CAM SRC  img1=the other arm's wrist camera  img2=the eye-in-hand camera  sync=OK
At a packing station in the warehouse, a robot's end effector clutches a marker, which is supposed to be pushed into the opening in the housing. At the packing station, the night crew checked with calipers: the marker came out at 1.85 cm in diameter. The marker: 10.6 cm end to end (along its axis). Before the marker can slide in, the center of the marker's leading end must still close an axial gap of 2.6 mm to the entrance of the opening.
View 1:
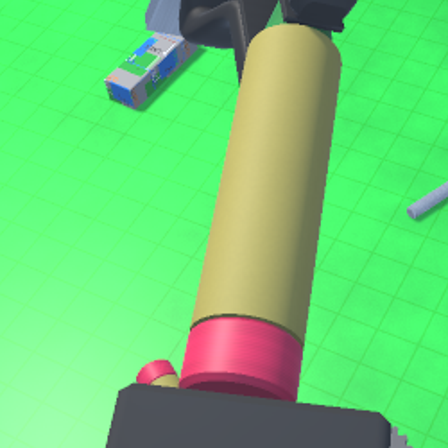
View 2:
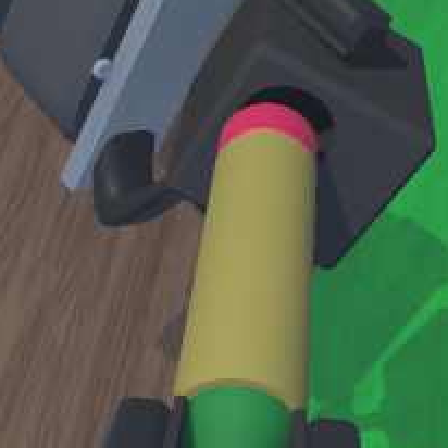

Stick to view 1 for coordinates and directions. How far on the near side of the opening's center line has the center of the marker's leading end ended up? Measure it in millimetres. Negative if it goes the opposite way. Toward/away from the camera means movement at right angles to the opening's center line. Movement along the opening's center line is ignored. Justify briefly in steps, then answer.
View 1: leading end at (236, 402), opening at (218, 420)
View 2: leading end at (268, 143), opening at (283, 131)
Let g be the gap along the axis, d the offset away from view 1's camera, and s the offset to the right in view 1
s ≈ 2.2 mm
In view 1 it looks 3.2 mm out along the axis: 0.95 g - 0.33 d = 3.2
In view 2 it looks -2.7 mm across the axis (right is positive): 0.94 d - 0.35 s = -2.7
Solving: g = 2.7 mm, d = -2.1 mm
=> 2.1
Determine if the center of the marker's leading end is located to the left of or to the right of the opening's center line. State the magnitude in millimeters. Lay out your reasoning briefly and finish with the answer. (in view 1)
Leading end at (236, 402), opening at (218, 420)
Gap along the axis ≈ 2.6 mm
Pushed straight in, it lands at (233, 418)
Its miss has a component of 14.3 px right
Scale that way ≈ 6.5 px/mm
Offset = 14.3 / 6.5 = 2.2 mm
=> 2.2 mm right
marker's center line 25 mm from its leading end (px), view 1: (259, 264)
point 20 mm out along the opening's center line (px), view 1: (238, 307)
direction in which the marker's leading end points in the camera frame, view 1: [-0.15, 0.89, -0.44]
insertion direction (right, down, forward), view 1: [-0.14, 0.89, -0.44]
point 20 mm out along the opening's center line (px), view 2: (278, 190)
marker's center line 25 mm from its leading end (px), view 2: (260, 221)
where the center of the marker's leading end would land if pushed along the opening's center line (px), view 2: (269, 136)
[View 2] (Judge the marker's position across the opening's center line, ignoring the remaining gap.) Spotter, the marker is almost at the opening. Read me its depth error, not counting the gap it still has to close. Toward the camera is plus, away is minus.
-1.4 mm
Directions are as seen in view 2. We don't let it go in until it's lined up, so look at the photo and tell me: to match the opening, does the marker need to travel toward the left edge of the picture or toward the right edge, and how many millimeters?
Toward the right edge, 2.7 mm
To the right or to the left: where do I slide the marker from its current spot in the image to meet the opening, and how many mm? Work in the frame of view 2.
To the right, 2.7 mm
